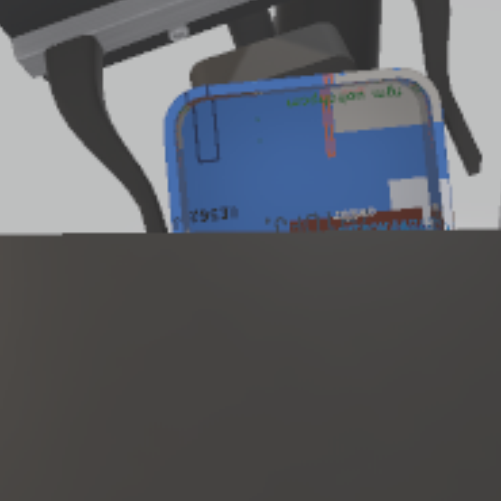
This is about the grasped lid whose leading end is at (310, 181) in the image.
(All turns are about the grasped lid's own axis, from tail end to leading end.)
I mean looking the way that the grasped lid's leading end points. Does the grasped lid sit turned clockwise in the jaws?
no
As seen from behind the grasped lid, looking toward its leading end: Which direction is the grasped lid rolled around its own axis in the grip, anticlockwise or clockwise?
anticlockwise
